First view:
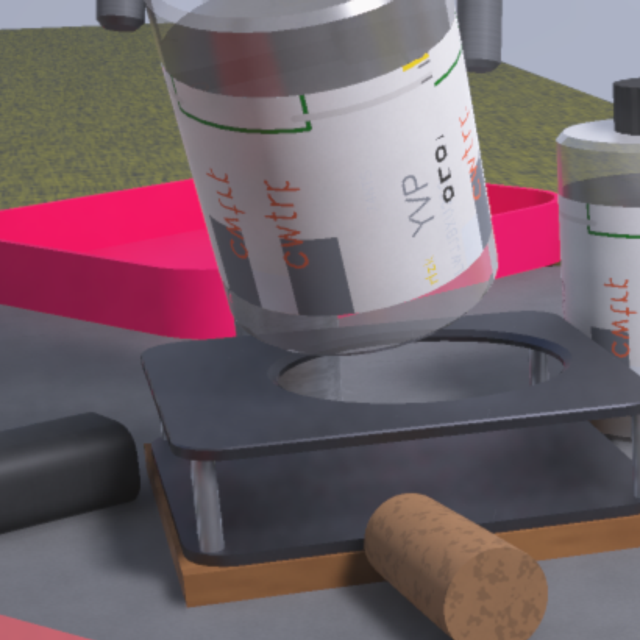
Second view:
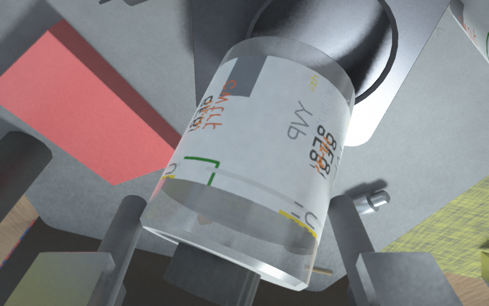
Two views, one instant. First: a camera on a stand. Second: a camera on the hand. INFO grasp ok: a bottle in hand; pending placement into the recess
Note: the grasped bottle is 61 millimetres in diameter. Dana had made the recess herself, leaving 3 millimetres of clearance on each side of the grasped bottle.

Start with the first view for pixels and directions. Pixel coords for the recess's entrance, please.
(421, 363)
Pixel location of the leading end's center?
(365, 285)
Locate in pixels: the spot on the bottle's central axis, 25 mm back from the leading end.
(343, 187)
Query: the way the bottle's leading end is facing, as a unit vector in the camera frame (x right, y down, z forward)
[0.07, 0.76, 0.64]
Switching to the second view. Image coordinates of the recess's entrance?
(316, 58)
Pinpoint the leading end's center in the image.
(285, 88)
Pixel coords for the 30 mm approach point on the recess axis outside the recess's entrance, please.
(316, 95)
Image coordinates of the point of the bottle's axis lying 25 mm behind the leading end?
(267, 134)
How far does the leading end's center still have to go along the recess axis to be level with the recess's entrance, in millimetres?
20.8 mm
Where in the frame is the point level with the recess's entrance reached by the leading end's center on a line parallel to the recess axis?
(288, 64)
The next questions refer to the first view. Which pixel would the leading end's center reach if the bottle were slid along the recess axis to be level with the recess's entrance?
(372, 374)
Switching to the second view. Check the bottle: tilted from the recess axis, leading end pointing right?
yes
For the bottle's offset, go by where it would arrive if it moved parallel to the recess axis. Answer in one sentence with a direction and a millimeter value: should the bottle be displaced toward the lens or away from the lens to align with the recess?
It should be displaced 3.3 mm toward the lens.
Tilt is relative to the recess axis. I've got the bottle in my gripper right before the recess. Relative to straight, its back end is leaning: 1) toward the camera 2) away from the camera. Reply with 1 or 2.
2
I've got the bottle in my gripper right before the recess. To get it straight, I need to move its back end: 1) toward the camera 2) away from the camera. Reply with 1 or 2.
1
